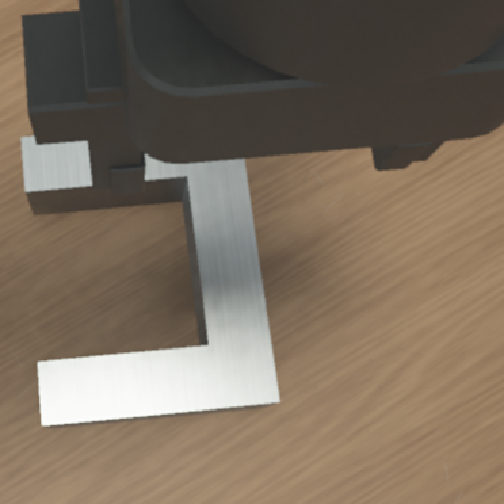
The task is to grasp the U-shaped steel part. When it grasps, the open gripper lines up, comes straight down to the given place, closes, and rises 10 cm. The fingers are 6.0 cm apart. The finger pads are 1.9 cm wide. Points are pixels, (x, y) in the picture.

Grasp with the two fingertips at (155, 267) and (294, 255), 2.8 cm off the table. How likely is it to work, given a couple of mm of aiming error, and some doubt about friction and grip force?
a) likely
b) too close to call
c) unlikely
b
